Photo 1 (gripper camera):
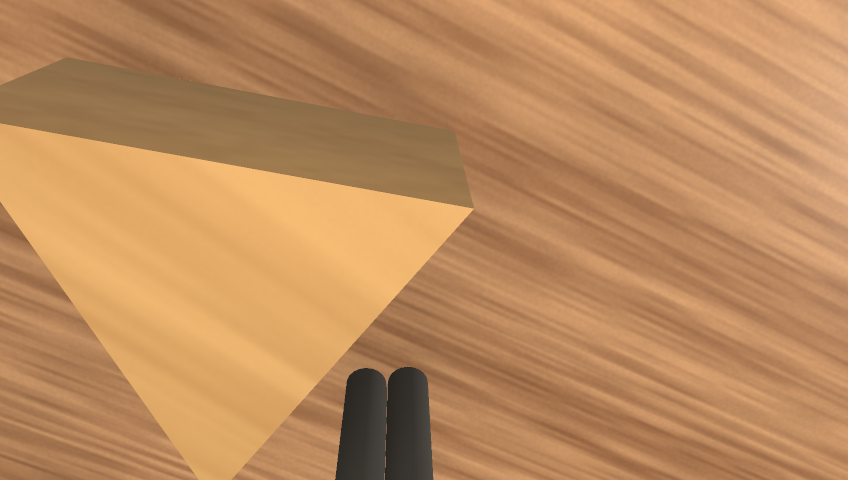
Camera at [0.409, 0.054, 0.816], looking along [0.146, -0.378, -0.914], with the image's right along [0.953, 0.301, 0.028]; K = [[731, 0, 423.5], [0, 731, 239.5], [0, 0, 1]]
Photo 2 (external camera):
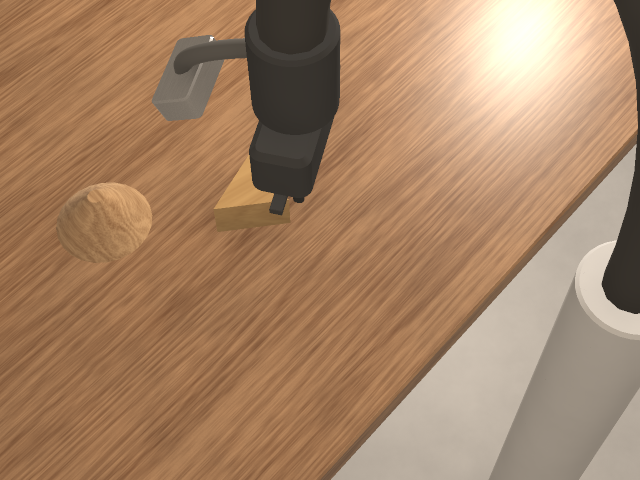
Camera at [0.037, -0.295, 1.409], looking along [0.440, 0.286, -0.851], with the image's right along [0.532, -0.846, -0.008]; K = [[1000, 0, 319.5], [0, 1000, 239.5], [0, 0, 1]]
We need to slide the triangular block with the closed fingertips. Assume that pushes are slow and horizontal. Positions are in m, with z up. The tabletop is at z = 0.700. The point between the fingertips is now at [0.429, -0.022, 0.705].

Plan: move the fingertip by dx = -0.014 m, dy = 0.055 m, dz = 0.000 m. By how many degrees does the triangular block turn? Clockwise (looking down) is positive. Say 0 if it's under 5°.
-27

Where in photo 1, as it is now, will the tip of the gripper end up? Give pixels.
[400, 76]

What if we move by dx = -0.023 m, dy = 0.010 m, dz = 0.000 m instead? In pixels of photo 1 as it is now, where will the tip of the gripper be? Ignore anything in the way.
[272, 309]

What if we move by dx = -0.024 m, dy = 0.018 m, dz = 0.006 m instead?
[274, 281]

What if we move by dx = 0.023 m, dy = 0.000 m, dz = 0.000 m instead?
[505, 415]
